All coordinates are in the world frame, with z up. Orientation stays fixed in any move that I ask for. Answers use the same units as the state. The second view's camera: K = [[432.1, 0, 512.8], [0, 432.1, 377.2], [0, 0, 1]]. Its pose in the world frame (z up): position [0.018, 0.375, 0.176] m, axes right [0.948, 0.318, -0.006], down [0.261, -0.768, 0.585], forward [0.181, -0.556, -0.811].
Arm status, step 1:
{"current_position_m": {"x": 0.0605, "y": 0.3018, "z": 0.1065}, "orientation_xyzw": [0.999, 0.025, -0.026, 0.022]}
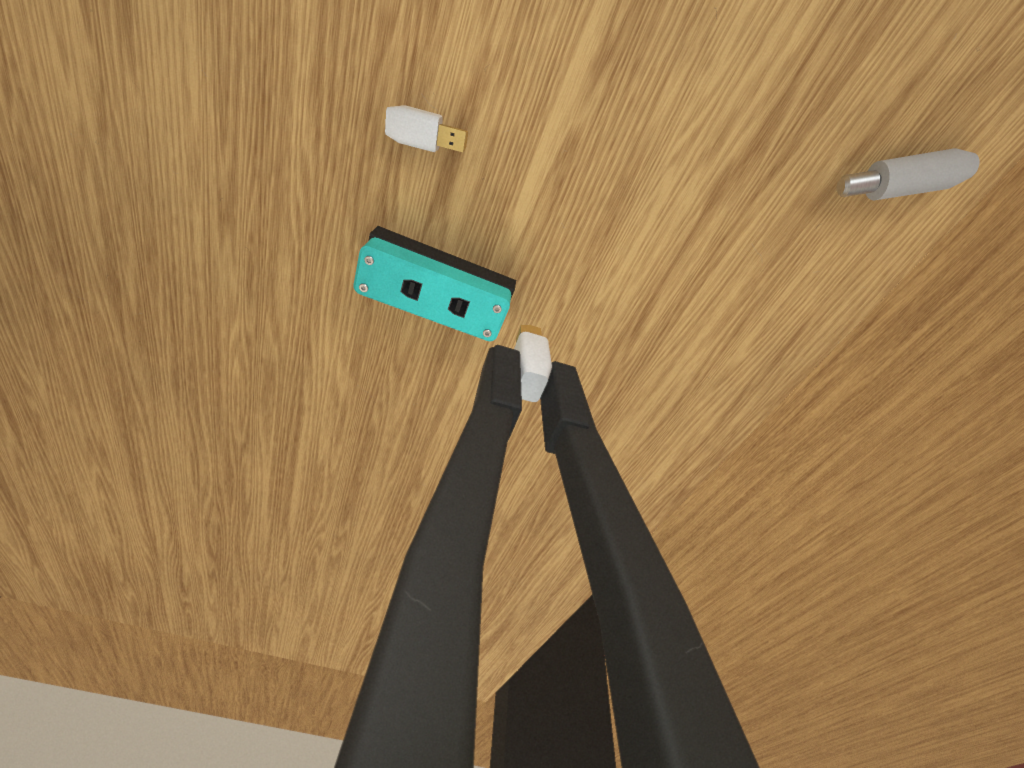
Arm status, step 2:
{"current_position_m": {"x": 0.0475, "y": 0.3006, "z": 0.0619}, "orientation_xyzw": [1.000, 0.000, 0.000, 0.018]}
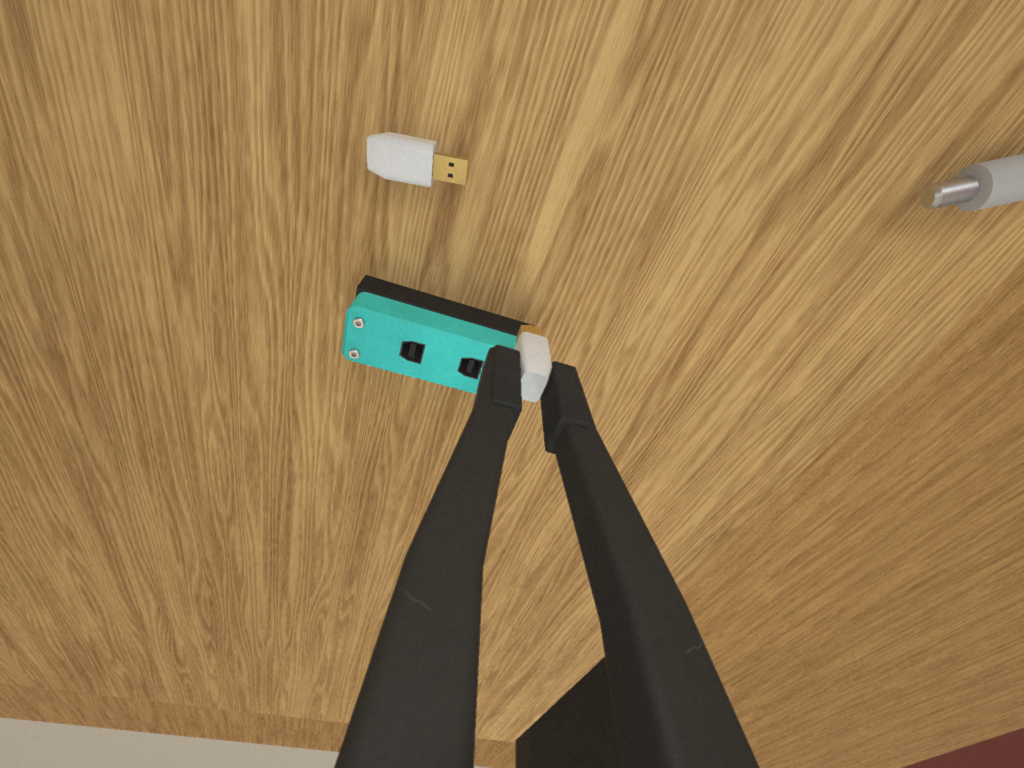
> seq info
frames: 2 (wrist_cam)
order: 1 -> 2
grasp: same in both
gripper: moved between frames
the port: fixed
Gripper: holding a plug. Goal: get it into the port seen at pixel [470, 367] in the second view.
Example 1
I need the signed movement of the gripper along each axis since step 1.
{"x": -0.0130, "y": -0.0012, "z": -0.0446}
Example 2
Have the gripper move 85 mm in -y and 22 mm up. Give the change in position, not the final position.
{"x": 0.0000, "y": -0.0850, "z": 0.0220}
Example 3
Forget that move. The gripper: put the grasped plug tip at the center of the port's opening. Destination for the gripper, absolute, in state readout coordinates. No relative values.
{"x": 0.0317, "y": 0.2760, "z": 0.0571}
